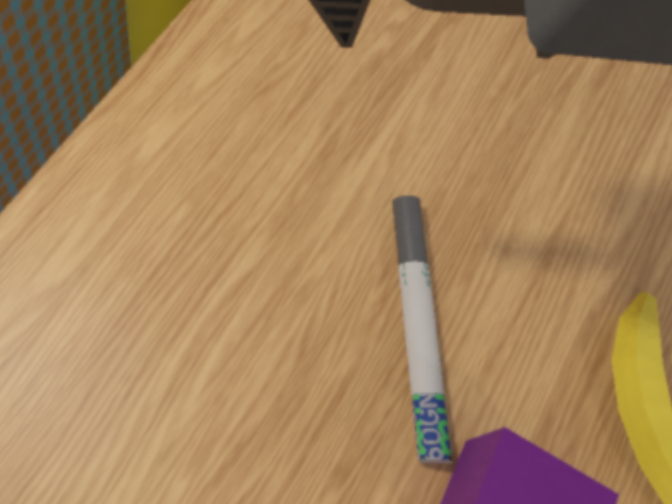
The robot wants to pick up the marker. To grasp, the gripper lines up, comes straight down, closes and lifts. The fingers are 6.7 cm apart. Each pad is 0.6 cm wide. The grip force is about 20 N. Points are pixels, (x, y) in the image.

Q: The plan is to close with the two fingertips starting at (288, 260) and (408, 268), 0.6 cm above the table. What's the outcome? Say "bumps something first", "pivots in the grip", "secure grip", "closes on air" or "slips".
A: bumps something first
